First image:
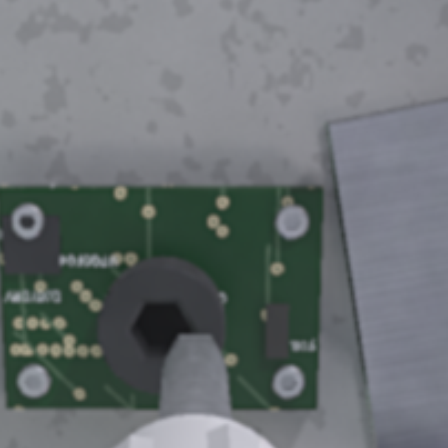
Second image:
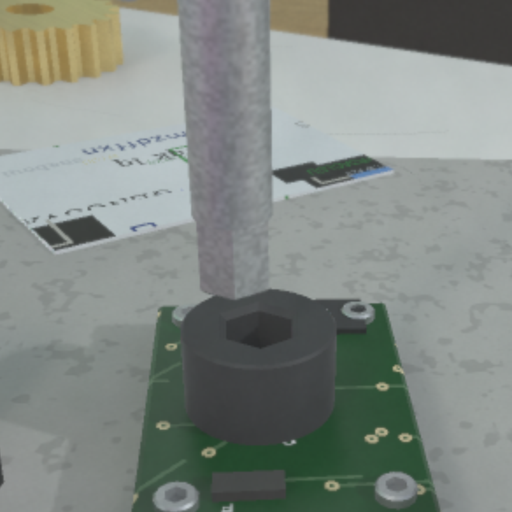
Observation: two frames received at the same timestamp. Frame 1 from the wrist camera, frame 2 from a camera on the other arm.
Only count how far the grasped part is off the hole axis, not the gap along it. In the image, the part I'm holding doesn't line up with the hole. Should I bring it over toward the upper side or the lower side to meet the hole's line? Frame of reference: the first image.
upper

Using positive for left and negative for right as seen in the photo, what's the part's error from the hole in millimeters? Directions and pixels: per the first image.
-5.8 mm
